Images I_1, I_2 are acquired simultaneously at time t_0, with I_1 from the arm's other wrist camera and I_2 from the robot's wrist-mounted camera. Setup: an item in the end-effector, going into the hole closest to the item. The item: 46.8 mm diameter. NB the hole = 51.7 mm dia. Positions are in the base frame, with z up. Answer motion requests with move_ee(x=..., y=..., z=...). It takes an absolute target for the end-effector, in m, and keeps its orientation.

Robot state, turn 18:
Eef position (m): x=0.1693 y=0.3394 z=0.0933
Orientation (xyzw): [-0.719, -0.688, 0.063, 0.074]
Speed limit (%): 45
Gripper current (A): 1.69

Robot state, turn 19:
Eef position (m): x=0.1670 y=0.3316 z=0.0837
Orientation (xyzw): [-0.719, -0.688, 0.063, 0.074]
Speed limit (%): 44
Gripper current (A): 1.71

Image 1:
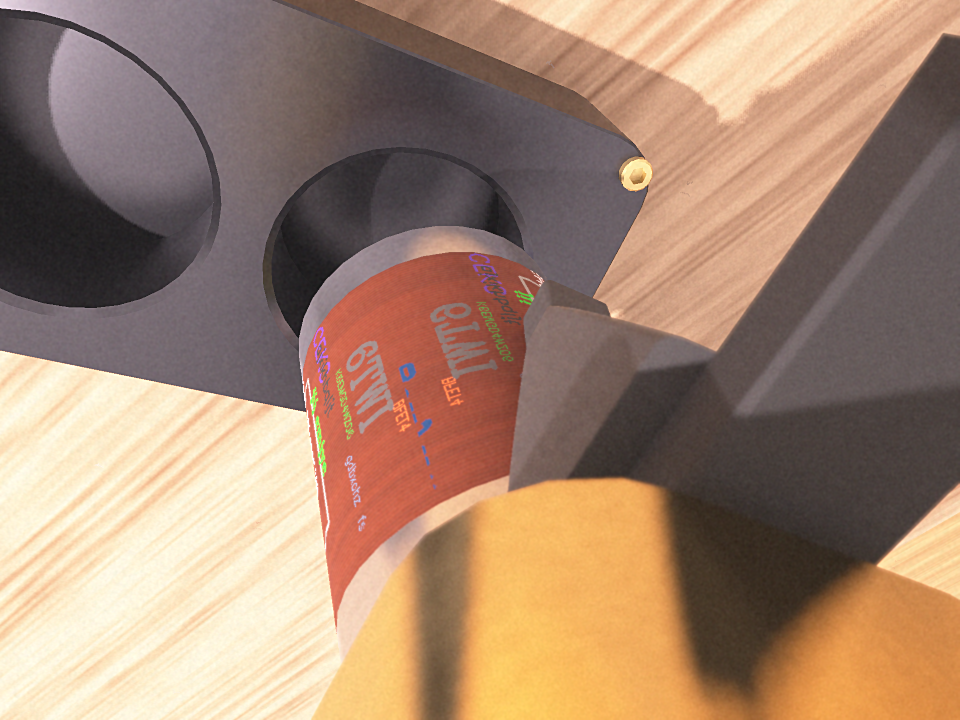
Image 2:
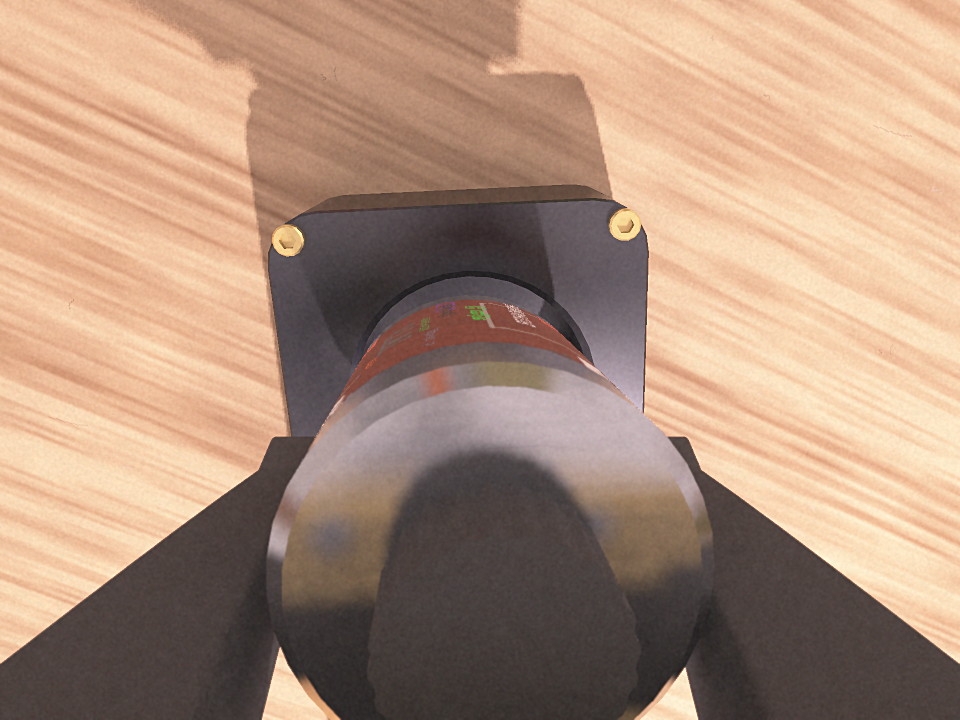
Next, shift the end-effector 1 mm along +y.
move_ee(x=0.1670, y=0.3326, z=0.0837)
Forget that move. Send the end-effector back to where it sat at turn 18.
move_ee(x=0.1693, y=0.3394, z=0.0933)
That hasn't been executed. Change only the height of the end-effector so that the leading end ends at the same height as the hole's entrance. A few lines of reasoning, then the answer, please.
Now at x=0.1670 y=0.3316 z=0.0837
Move by x=0.0000 y=0.0000 z=-0.0200
x: 0.1670 + 0.0000 = 0.1670
y: 0.3316 + 0.0000 = 0.3316
z: 0.0837 - 0.0200 = 0.0637
Answer: move_ee(x=0.1670, y=0.3316, z=0.0637)
